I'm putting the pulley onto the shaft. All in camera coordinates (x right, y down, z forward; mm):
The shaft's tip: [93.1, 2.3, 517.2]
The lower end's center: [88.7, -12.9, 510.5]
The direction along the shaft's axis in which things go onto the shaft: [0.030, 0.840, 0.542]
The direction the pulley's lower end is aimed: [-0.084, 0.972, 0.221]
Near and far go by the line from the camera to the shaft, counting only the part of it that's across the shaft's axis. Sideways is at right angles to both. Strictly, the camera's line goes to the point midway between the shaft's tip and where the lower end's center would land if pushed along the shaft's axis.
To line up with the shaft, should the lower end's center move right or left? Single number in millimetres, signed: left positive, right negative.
-4
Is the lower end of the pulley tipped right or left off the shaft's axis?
Left
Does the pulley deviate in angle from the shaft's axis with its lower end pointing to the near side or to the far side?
Near side
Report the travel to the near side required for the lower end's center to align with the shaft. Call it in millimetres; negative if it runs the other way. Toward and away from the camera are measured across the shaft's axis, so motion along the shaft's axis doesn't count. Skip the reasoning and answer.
2
